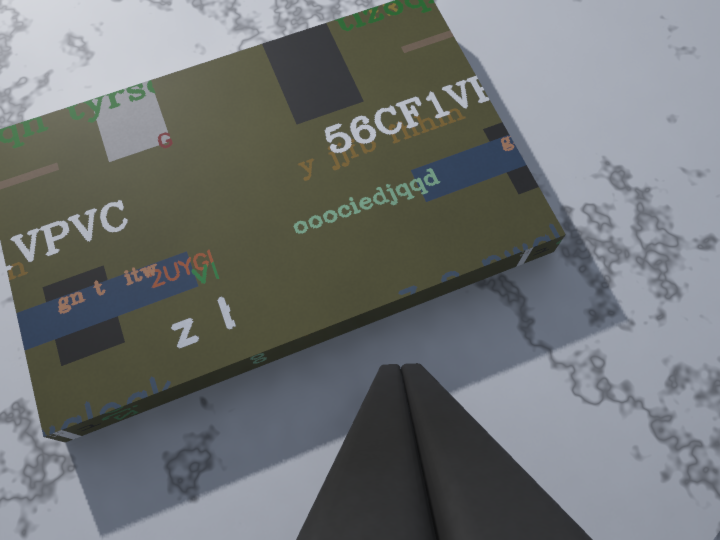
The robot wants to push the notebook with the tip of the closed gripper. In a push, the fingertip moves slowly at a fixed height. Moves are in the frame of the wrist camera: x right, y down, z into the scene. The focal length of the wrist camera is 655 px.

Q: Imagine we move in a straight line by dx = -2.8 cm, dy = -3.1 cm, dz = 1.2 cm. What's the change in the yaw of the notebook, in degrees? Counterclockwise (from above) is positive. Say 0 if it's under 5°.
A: 0
